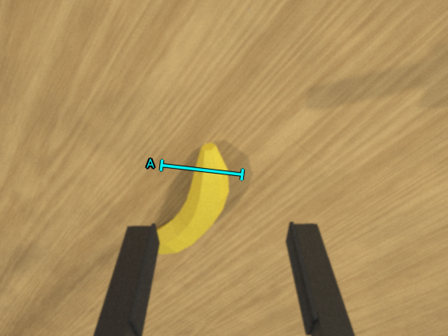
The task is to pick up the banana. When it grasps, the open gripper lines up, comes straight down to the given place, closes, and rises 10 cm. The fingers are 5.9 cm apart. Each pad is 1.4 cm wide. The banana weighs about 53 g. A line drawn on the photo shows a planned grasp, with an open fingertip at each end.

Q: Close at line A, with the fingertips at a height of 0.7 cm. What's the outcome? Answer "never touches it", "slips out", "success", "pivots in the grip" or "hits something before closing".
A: success
